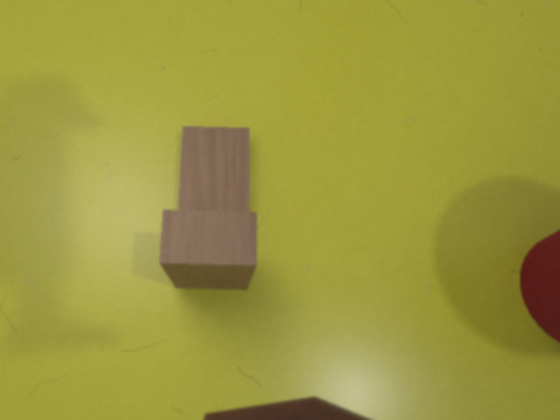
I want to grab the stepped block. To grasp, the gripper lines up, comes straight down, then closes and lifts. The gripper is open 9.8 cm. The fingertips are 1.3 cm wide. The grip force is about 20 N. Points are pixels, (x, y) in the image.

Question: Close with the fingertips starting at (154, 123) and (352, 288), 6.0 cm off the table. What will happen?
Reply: The fingers miss it, and close on air.
